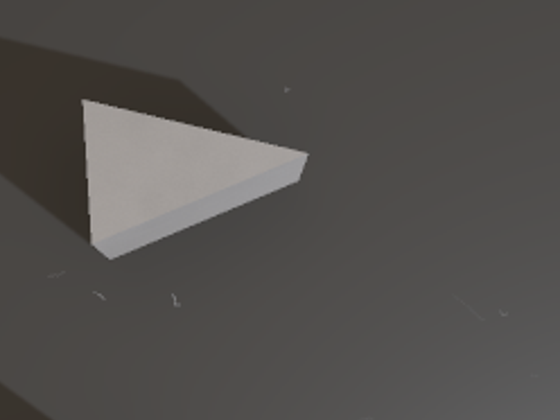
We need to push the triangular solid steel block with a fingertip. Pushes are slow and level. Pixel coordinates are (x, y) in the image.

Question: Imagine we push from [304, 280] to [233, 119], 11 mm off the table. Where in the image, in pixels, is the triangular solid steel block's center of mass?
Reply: [165, 178]

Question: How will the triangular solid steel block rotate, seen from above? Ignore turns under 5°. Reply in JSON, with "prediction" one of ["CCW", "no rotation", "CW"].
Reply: {"prediction": "CCW"}
